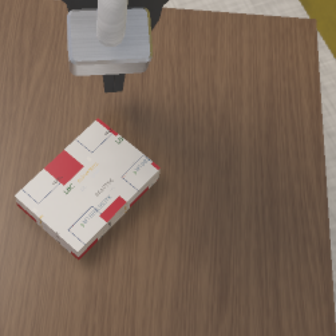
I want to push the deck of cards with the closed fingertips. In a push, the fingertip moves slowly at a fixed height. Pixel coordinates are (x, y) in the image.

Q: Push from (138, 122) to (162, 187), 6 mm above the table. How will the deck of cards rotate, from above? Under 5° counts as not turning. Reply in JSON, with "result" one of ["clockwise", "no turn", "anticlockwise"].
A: {"result": "clockwise"}
